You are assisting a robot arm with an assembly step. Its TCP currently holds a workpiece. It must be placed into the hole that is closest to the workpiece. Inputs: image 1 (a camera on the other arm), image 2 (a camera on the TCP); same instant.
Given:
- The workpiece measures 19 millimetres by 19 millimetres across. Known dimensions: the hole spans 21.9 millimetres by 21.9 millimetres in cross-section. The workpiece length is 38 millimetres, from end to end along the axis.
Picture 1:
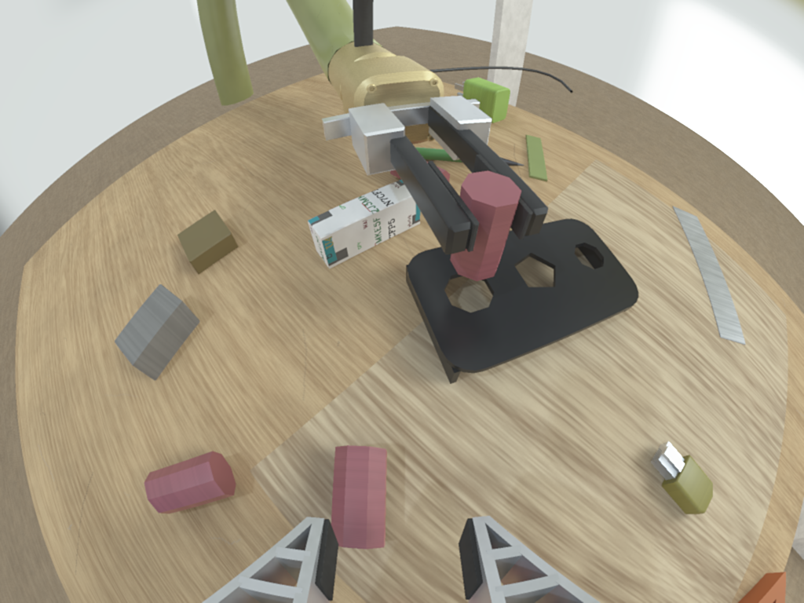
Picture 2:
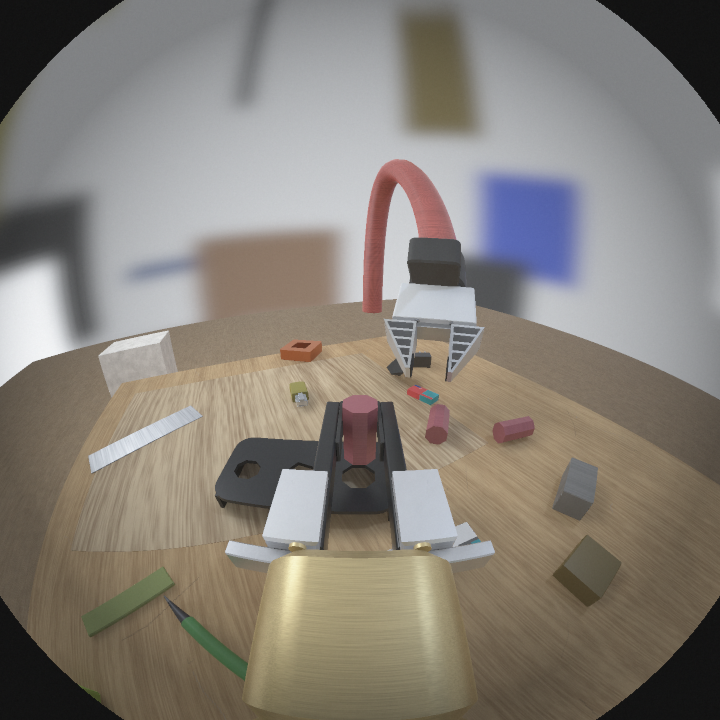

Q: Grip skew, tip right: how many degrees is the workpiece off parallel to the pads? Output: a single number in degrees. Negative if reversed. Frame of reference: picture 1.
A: 0
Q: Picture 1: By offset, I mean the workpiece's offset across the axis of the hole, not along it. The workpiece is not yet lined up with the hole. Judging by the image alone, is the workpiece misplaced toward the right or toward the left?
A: Toward the left
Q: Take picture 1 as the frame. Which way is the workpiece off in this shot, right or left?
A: It's off to the left.
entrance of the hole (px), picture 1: (469, 290)
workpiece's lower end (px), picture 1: (474, 261)
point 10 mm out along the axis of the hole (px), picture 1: (472, 277)
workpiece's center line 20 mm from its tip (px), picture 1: (483, 226)
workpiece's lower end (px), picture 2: (359, 454)
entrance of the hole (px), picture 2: (358, 476)
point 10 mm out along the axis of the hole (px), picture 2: (358, 465)
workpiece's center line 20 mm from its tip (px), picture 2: (359, 429)
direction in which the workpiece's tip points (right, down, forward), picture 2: [-0.01, 0.93, 0.37]
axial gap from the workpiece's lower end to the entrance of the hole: 20.4 mm
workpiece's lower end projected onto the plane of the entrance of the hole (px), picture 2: (359, 476)
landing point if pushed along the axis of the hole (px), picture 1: (467, 290)
